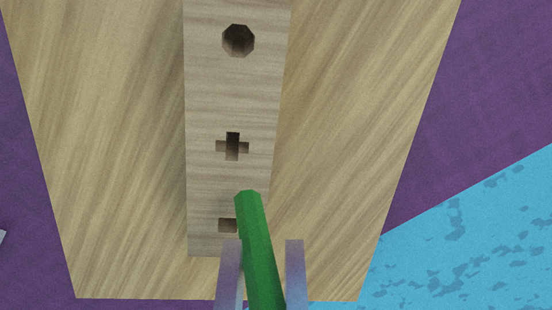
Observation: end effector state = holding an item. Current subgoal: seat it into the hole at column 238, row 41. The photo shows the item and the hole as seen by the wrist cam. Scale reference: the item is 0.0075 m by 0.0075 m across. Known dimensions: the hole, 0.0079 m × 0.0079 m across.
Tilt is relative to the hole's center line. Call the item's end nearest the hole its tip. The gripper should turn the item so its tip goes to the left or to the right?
So the tip goes to the right.
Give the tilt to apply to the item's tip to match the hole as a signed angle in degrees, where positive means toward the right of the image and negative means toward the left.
+7°
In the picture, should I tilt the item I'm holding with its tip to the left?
No
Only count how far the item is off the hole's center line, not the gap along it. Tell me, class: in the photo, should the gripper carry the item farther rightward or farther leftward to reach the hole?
It should carry it farther leftward.
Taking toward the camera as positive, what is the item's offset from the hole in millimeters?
-41.8 mm
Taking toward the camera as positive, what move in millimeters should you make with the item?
41.8 mm
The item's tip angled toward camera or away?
toward
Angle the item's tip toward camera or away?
away
